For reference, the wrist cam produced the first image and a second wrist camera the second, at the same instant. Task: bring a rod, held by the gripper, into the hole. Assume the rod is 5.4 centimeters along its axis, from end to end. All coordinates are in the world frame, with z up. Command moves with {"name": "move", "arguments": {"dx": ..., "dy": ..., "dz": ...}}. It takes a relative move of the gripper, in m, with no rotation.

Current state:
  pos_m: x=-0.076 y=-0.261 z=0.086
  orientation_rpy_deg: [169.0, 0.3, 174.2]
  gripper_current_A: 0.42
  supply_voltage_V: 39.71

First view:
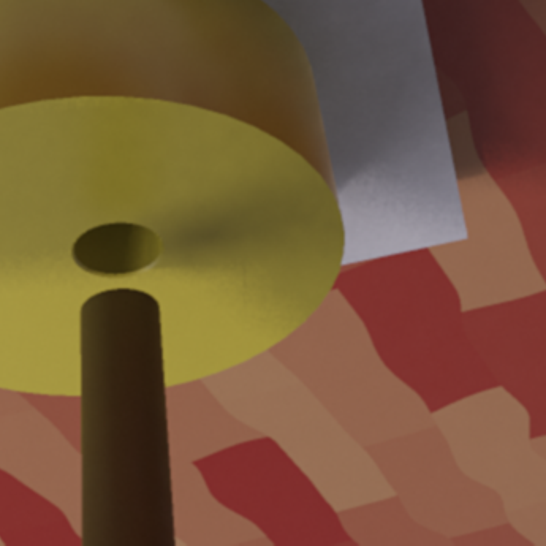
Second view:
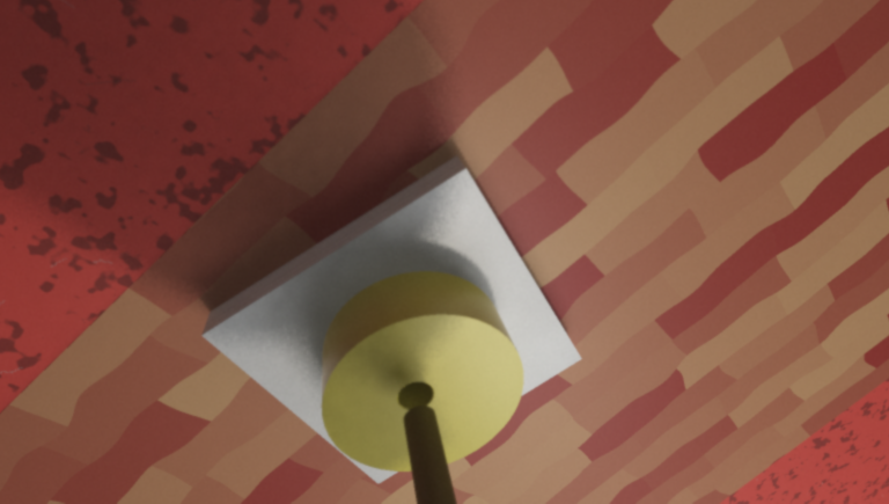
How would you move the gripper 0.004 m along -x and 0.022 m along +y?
{"name": "move", "arguments": {"dx": -0.004, "dy": 0.022, "dz": 0.000}}

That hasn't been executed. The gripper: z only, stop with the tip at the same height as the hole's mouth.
{"name": "move", "arguments": {"dx": 0.000, "dy": 0.000, "dz": -0.006}}
